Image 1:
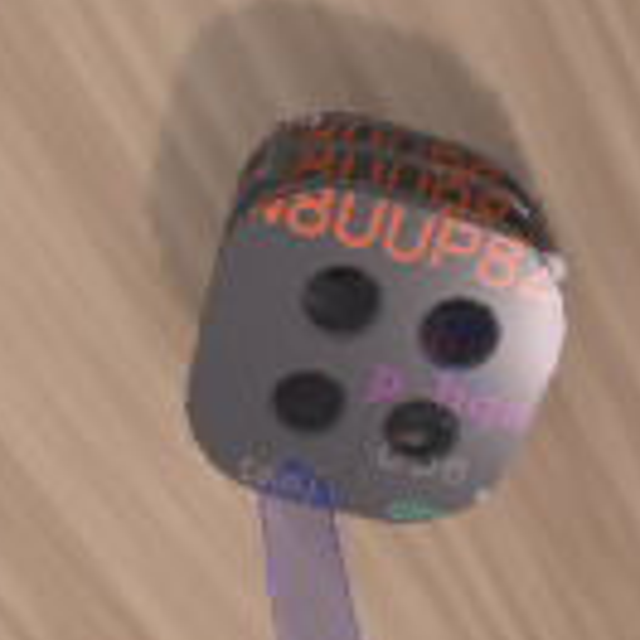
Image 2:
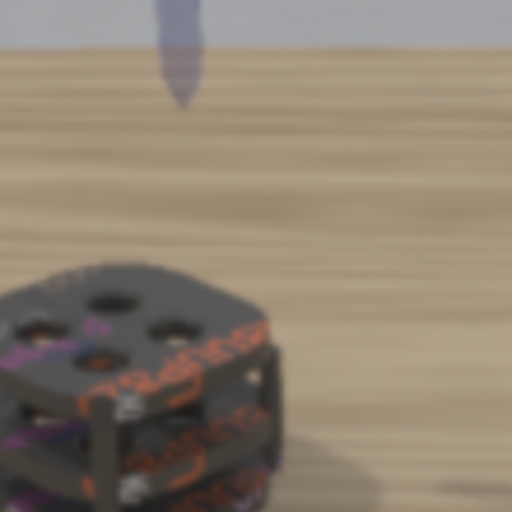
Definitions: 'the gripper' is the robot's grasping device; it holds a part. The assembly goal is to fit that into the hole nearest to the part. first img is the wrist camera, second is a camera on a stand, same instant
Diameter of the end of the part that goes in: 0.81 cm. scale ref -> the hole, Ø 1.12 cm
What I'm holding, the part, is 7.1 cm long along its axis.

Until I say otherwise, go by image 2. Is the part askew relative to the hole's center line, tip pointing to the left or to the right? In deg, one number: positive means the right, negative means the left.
1
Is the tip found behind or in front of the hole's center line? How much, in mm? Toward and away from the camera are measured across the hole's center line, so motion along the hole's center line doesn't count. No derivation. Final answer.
behind, 4.9 mm
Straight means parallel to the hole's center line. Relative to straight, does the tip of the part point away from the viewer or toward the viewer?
away
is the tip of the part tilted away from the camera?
yes
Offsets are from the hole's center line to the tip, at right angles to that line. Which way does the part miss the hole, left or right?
right
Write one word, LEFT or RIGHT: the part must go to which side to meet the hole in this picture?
LEFT
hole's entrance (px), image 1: (341, 303)
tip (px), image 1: (289, 467)
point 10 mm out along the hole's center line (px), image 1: (341, 334)
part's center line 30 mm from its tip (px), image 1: (314, 623)
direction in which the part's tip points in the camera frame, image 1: [-0.17, -0.54, 0.83]
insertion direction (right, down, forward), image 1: [-0.04, -0.59, 0.81]
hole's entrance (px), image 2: (174, 329)
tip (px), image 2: (183, 106)
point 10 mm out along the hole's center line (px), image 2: (172, 282)
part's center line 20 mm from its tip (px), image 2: (178, 7)
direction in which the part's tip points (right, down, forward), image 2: [0.03, 0.77, 0.64]
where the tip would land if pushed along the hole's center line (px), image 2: (191, 318)
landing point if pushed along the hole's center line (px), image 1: (301, 301)
